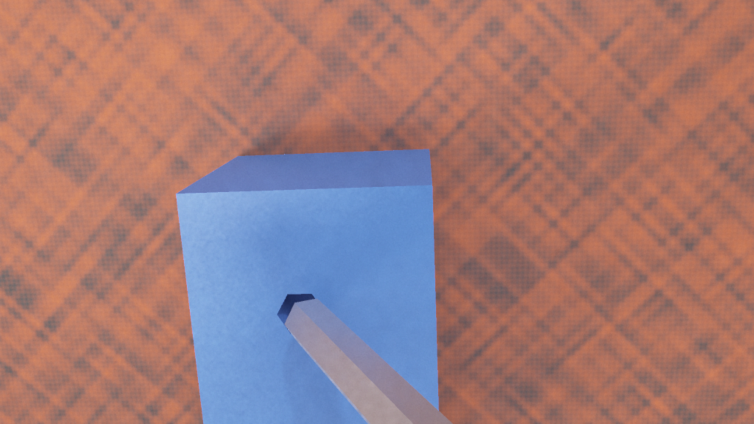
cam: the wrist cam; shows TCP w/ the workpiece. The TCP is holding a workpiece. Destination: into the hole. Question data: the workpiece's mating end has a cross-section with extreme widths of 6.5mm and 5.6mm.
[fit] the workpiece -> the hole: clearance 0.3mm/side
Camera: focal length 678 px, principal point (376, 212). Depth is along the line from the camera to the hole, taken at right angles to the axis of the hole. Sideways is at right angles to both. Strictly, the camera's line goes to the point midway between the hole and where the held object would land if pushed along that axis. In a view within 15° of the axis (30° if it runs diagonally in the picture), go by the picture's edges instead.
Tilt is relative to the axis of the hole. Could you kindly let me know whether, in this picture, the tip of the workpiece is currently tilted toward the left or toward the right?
The tip is tilted toward the left.

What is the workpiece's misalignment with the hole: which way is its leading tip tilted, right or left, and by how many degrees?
Left, 27 degrees

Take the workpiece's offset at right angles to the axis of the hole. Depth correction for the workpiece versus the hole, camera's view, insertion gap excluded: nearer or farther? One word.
farther

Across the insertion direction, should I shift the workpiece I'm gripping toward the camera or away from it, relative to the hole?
I should shift it away from the camera.

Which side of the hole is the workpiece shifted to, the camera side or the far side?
The camera side, 1 mm.

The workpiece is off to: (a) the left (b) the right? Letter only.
b

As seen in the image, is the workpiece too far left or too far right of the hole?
Too far right
